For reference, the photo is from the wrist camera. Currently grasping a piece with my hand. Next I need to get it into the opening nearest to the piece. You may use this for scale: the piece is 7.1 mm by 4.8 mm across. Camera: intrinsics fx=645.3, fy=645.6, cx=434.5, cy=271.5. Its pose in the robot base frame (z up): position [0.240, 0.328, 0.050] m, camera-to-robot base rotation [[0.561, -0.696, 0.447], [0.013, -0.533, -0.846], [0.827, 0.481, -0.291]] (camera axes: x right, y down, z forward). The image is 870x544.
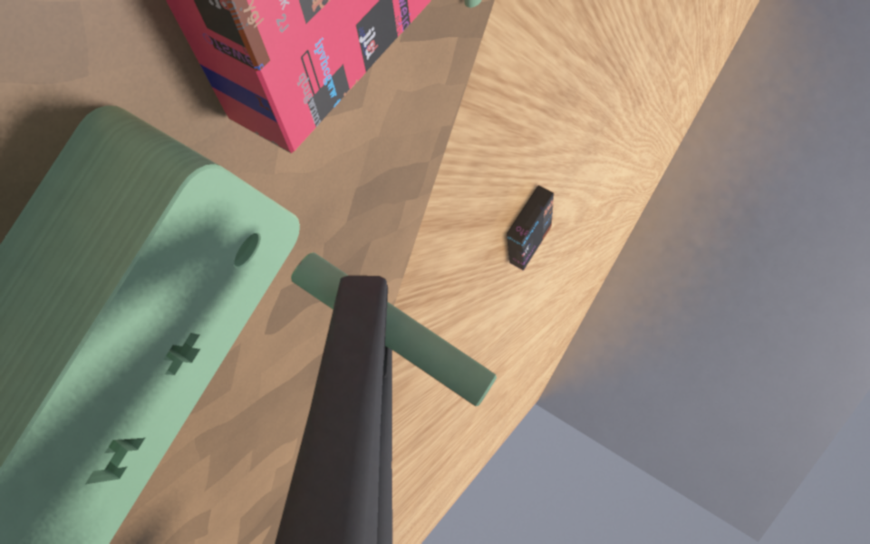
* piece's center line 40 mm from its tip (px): (478, 385)
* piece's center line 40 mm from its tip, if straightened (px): (480, 377)
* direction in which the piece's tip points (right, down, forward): [-0.83, -0.54, 0.13]

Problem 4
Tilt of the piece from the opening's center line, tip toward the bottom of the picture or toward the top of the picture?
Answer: up

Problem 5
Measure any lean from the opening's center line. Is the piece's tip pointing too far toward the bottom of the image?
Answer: No

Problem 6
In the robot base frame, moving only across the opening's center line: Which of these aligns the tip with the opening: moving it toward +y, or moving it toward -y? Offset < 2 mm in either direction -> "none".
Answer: none
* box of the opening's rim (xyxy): [235, 233, 259, 267]

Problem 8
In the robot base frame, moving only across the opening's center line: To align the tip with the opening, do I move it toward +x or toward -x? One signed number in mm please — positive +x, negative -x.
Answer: -3.5
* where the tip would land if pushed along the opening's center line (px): (261, 240)

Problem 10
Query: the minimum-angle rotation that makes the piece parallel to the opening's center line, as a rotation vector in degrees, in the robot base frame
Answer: [-10, -2, 0]

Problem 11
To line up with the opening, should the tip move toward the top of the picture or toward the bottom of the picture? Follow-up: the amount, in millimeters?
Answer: down, 3.0 mm

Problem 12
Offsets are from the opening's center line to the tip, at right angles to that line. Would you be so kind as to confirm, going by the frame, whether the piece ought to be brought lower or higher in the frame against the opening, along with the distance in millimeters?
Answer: Lower, 3.0 mm

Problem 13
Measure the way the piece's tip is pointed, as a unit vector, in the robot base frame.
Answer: [-0.03, 0.17, -0.98]
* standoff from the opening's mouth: 10.1 mm

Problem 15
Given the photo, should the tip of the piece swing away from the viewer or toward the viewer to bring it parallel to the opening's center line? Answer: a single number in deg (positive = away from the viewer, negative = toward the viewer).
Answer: 10

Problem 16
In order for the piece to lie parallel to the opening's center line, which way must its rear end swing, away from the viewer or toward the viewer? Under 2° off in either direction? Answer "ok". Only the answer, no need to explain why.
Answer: toward

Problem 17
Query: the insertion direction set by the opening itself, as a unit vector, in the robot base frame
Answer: [0.00, 0.00, -1.00]
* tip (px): (301, 265)
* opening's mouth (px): (247, 250)

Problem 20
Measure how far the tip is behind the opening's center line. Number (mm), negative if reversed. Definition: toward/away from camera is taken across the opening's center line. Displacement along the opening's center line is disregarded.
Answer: 2.0

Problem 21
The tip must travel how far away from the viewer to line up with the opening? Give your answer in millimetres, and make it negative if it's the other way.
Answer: -2.0

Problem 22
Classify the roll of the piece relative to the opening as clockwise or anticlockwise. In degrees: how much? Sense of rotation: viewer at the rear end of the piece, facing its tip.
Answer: clockwise, 21°

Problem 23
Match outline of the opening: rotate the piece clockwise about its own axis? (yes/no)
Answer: no
